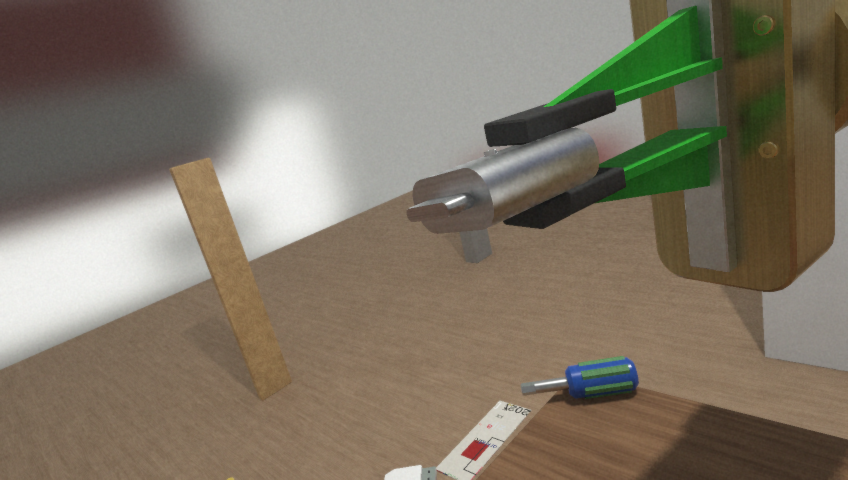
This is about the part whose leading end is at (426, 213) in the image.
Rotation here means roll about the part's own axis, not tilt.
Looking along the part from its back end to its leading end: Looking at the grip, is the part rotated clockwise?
yes
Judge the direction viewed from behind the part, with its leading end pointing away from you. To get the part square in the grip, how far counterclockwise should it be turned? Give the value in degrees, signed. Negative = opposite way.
8.8
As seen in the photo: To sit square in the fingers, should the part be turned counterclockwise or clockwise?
clockwise
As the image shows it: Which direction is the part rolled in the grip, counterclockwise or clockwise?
counterclockwise
